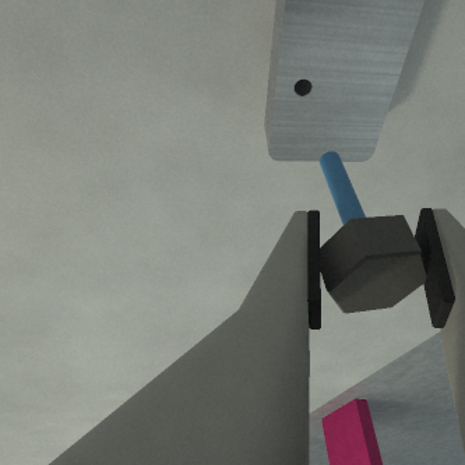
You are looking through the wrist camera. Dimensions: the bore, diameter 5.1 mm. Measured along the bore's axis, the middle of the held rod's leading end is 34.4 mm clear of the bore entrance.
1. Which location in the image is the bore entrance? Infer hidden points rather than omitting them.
(303, 87)

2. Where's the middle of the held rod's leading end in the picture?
(329, 159)

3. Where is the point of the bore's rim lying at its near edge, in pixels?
(300, 80)

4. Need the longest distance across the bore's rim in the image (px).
18 px

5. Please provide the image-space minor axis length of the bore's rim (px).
16 px

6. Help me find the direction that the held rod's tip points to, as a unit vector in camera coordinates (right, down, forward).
[-0.23, -0.73, 0.64]

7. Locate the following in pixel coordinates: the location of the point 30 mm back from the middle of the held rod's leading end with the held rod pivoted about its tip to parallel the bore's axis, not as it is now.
(362, 266)

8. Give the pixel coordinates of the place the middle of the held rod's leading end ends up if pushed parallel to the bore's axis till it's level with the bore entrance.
(305, 79)

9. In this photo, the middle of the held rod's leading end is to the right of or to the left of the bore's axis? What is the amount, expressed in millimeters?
Right, 1.2 mm

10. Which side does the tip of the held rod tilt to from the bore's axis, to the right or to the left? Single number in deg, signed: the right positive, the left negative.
-3.5

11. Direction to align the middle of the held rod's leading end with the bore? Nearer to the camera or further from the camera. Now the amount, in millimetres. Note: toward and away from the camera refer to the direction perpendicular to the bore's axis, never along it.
Further, 2.3 mm

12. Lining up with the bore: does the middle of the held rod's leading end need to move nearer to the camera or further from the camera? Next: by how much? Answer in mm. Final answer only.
Further, 2.3 mm
